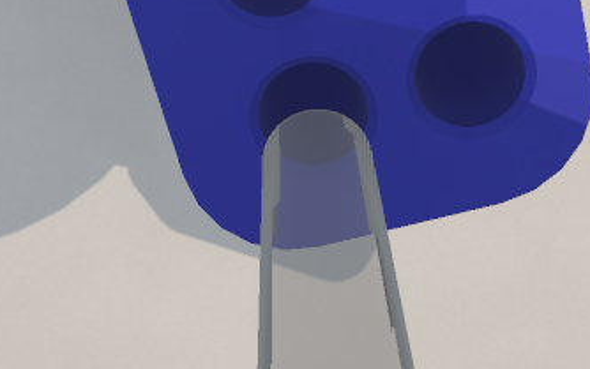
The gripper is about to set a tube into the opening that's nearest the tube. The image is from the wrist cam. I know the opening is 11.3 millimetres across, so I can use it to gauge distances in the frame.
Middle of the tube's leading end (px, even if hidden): [317, 158]
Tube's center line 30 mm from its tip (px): [328, 297]
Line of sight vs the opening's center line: 21°
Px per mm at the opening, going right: 9.7
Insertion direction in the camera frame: [0.00, -0.44, 0.90]
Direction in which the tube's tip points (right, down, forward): [-0.01, -0.41, 0.91]

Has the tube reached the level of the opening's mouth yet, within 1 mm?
No
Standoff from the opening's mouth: 1.1 cm
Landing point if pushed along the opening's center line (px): [314, 117]

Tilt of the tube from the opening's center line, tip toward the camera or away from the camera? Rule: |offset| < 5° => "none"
none

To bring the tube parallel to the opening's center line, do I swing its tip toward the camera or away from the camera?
Toward
